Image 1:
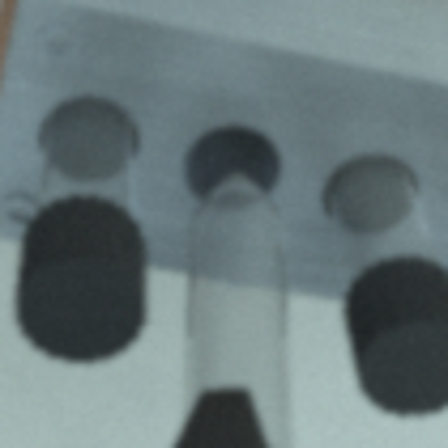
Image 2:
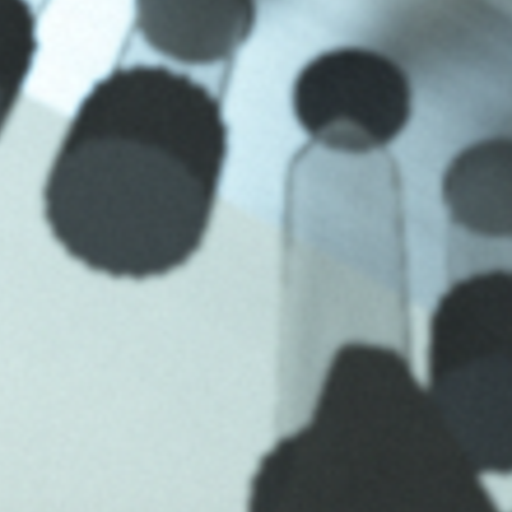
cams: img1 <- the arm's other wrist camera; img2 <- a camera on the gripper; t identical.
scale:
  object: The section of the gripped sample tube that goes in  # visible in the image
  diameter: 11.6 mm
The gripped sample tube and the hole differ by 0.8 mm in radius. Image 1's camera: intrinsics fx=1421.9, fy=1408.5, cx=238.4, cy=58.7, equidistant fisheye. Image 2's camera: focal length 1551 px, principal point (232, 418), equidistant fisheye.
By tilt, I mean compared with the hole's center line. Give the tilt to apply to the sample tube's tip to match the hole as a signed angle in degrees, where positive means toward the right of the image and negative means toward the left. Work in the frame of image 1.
-4.1°
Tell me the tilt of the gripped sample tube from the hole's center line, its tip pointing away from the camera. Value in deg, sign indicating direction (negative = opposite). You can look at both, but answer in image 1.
-2.2
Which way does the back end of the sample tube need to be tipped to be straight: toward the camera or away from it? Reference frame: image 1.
The back end needs to be tipped toward the camera.
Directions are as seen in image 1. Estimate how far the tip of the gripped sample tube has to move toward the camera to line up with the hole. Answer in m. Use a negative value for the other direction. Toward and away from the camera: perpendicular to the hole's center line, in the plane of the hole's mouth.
-0.001
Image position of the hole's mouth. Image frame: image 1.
(232, 168)
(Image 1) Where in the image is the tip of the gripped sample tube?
(237, 182)
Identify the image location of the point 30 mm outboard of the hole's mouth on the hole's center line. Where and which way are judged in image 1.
(249, 299)
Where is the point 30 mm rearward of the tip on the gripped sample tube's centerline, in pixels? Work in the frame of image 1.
(237, 329)
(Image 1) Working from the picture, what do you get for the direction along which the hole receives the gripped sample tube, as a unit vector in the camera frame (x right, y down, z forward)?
[-0.07, -0.44, 0.90]
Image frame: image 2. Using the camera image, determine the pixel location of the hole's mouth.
(351, 101)
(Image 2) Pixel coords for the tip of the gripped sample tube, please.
(342, 130)
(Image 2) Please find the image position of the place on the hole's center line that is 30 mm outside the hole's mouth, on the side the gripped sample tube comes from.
(328, 261)
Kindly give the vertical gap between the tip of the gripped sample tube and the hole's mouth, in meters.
0.005 m
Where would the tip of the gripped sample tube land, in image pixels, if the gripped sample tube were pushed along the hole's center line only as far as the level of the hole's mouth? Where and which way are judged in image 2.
(346, 106)
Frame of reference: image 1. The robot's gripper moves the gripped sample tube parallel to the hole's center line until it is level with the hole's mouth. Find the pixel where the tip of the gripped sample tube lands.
(235, 162)
